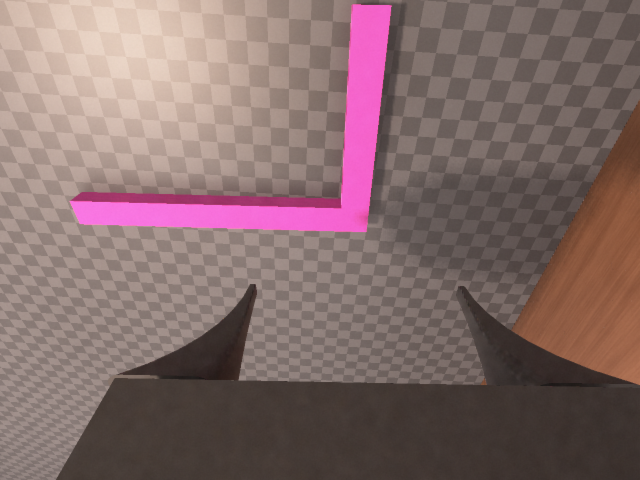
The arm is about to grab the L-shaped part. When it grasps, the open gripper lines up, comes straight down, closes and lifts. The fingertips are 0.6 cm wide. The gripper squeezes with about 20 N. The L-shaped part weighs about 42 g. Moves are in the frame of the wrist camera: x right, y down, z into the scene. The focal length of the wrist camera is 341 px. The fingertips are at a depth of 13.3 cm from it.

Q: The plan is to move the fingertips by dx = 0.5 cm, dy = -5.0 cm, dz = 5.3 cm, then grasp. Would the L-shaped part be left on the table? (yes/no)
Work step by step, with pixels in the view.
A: Open fingertips: (284, 184) and (427, 184)
Their height above the table: 0.7 cm
Way in: clear.
The fingers overlap it by 0.5 cm from their tips.
Width at the pads: 1.4 cm
Once gripped, the pads press on it head-on.
Weight: about 42 g
Center of mass: (266, 182), 4.9 cm horizontally from the middle of where it's gripped
The pads can hold that.
Answer: no

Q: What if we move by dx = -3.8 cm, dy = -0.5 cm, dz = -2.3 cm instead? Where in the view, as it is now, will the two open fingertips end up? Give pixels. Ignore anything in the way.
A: (126, 284) and (367, 286)

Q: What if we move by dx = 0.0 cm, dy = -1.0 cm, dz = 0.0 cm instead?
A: (256, 263) and (457, 265)

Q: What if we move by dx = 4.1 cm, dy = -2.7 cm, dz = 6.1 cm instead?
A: (347, 225) and (485, 225)

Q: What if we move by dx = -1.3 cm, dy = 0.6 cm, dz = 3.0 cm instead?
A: (240, 291) and (404, 293)
